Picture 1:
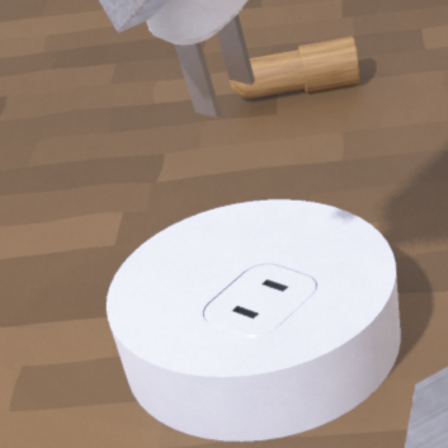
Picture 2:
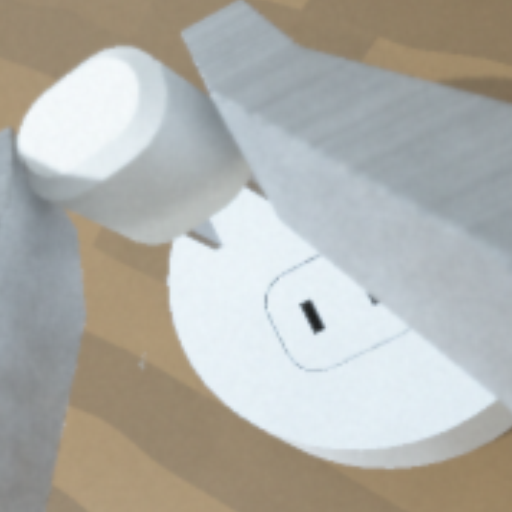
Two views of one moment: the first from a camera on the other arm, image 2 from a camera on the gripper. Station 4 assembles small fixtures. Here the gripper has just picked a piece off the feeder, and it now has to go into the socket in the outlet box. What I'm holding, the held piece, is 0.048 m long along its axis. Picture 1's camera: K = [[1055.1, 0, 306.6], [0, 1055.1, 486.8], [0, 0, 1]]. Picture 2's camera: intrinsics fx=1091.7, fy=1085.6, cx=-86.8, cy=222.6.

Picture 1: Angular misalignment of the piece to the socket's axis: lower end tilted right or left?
Right

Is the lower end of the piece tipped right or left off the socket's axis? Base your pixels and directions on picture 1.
Right

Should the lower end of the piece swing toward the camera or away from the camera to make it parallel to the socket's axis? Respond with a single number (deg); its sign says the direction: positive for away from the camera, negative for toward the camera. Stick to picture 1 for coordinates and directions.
-6

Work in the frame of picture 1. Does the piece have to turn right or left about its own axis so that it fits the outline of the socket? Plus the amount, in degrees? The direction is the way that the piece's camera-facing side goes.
0 deg
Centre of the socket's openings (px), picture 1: (260, 298)
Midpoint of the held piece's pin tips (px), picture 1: (225, 98)
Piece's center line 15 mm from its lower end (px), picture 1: (208, 35)
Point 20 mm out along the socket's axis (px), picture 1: (248, 233)
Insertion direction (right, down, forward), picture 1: [0.12, 0.68, 0.72]
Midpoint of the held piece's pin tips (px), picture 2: (245, 213)
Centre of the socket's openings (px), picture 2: (341, 302)
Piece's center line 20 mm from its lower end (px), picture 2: (183, 178)
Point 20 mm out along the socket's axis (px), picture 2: (310, 272)
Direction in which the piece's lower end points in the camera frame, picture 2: [0.67, 0.26, 0.69]
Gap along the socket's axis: 55.4 mm
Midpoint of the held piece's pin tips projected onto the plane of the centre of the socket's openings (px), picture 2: (343, 306)
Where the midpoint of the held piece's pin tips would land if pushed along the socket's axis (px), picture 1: (263, 299)

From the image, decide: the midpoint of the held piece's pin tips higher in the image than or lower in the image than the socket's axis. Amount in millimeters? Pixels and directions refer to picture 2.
Lower, 1.0 mm

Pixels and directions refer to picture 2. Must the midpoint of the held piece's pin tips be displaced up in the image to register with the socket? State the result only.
Yes
